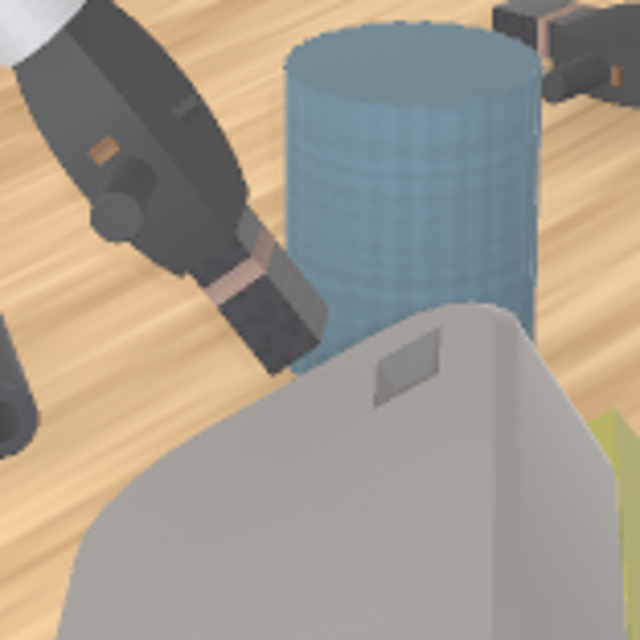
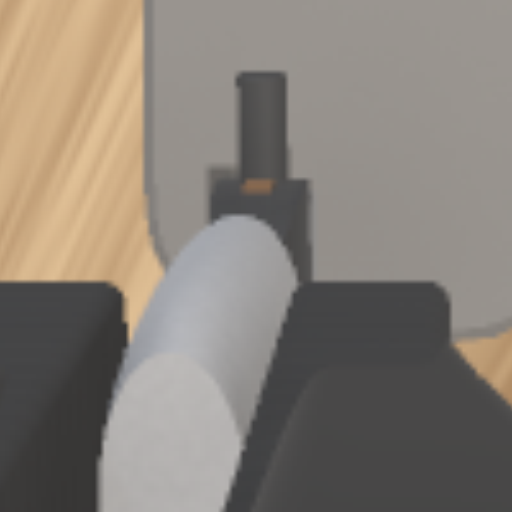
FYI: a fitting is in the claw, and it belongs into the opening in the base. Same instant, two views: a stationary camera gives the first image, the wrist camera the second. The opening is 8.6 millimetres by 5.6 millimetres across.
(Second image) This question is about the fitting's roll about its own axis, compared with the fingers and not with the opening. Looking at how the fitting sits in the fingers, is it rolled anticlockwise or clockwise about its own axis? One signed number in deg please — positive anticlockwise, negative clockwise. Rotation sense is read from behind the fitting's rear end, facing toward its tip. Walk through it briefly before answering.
Across its tip, its midline runs from (263,231) to (317,232)
Square in the fingers, that would run from (263,231) to (317,232)
So it's rolled about 0°
Answer: 0

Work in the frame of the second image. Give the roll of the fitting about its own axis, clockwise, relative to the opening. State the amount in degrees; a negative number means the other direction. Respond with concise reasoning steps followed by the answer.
Across its tip, its midline runs from (263,231) to (317,232)
Matched to the opening, that would run from (263,231) to (317,232)
So it's rolled about 0°
Answer: 0

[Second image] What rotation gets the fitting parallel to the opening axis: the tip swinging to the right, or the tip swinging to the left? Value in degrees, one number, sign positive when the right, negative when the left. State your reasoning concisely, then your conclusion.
Tip at (290,231)
50 mm back along its center line: (205,426)
If it were straight, that would be at (128,362)
The difference has a component of 74.3 px to the right
At about 16.65 px/mm, that's 74.3 / 16.65 = 4.5 mm
Its rear end leans asin(4.5 / 50) = 5° that way, so its tip points to the left
Answer: 5

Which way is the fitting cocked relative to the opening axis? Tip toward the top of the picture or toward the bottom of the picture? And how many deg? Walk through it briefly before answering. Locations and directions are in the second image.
Tip at (290,231)
50 mm back along its center line: (205,426)
If it were straight, that would be at (128,362)
The difference has a component of 64.4 px toward the bottom of the picture
At about 16.65 px/mm, that's 64.4 / 16.65 = 3.9 mm
Its rear end leans asin(3.9 / 50) = 4° that way, so its tip points toward the top of the picture
Answer: 4° up

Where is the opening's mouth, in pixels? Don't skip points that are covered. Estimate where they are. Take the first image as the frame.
(407,367)

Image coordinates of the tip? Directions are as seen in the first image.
(301,343)

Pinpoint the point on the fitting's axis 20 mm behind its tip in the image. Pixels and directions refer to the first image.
(135,132)

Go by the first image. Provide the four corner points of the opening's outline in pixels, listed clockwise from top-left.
(376,361), (440,325), (438,373), (373,409)

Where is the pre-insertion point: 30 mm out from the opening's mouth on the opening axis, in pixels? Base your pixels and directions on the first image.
(184,37)

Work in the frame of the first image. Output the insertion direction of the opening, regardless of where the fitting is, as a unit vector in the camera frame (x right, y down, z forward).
[0.55, 0.78, 0.29]

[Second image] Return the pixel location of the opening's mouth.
(237,215)

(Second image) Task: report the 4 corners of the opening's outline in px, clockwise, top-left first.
(206,166), (268,167), (269,264), (206,263)

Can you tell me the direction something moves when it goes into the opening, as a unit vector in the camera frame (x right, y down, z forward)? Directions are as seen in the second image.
[0.10, -0.11, 0.99]

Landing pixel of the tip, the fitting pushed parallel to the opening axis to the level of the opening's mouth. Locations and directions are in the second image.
(302,222)

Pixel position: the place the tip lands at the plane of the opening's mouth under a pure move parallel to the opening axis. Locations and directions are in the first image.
(341,401)
